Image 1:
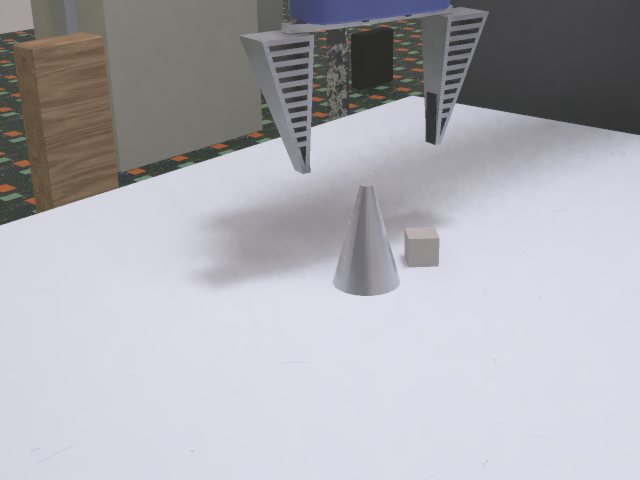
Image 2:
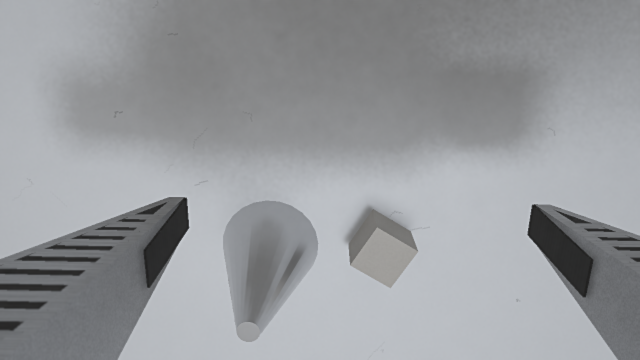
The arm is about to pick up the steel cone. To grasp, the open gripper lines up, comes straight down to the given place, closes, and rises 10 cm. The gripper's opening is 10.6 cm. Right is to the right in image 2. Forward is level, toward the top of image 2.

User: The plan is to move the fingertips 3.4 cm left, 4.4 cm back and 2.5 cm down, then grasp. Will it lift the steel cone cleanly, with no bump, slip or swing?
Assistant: Yes.
